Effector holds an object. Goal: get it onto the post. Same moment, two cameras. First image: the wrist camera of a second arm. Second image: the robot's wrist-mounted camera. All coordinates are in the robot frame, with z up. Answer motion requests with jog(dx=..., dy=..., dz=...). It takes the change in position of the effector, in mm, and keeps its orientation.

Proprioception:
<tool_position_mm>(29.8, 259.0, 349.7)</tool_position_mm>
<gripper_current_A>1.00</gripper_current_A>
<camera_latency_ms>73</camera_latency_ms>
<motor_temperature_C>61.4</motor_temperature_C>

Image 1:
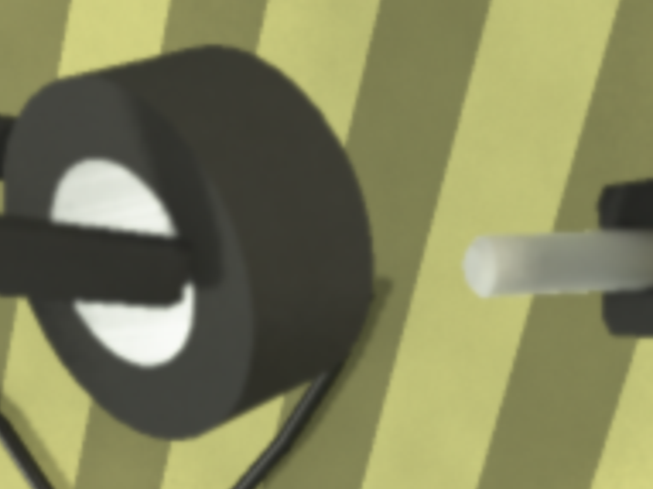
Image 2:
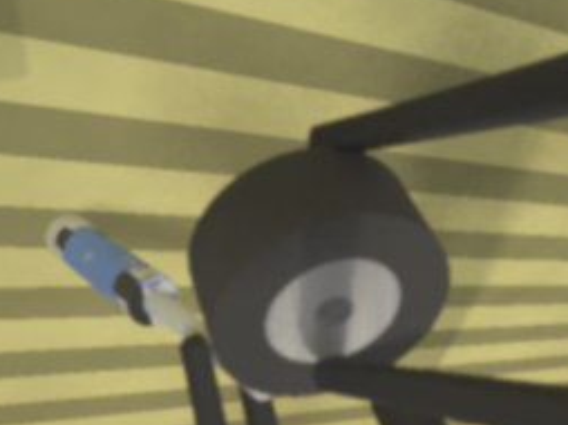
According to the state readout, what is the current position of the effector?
(29.8, 259.0, 349.7)

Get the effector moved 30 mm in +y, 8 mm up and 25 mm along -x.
jog(dx=-25.0, dy=30.0, dz=8.0)
